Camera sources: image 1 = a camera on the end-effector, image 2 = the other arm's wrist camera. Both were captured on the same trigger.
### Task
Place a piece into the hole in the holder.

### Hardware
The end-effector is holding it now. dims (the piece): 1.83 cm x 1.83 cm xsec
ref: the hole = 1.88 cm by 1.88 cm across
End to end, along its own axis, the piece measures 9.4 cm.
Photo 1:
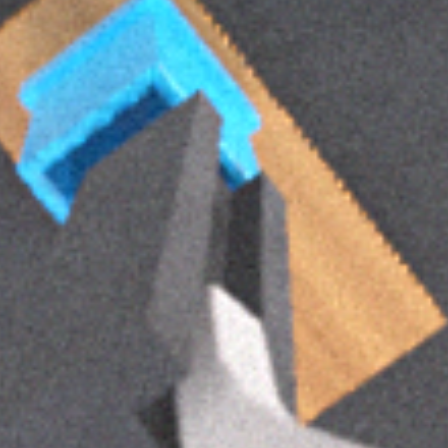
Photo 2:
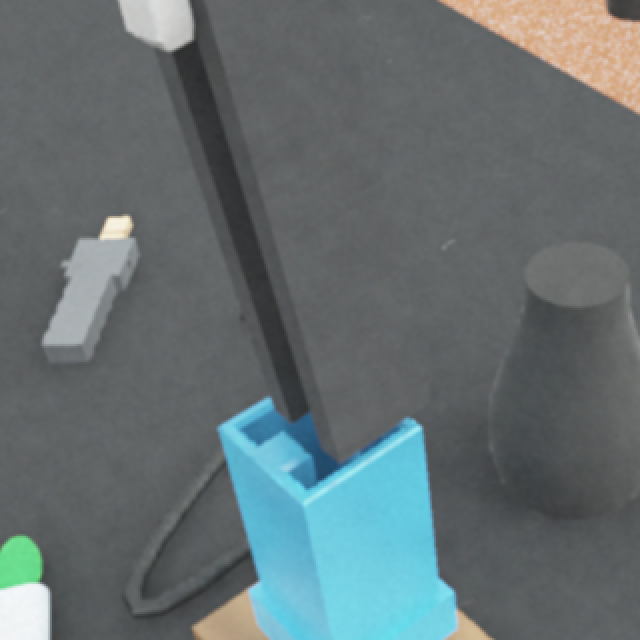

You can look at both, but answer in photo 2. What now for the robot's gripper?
Swing the piece's tail end 5 degrees to the right and 3 degrees toward the viewer, pivoting on its tip. Move the piece 0.0058 m to the left. Then guide it straight in.
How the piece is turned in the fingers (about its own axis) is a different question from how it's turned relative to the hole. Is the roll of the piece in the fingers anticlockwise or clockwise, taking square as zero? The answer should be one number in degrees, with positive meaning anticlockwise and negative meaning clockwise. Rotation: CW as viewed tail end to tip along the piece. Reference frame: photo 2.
-11
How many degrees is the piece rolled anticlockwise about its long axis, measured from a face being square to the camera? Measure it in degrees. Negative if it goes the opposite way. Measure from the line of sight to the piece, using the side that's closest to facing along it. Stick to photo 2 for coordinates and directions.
27
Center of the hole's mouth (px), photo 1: (142, 185)
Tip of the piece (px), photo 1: (186, 184)
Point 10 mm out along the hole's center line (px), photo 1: (143, 207)
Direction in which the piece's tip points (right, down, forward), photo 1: [0.11, -0.19, 0.97]
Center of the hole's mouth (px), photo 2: (319, 426)
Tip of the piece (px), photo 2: (352, 406)
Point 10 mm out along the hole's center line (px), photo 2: (310, 381)
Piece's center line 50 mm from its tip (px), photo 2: (277, 132)
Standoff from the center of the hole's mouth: 0.0029 m
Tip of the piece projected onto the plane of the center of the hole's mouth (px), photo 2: (354, 418)
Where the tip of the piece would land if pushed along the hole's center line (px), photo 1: (185, 178)
